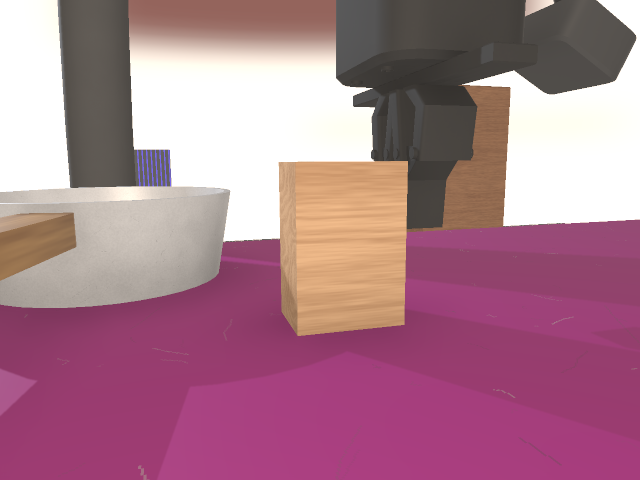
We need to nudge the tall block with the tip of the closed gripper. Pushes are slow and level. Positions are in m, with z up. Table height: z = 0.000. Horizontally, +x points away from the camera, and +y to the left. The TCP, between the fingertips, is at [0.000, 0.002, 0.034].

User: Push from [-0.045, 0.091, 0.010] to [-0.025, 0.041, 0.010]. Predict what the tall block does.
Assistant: It slides along with almost no turn.
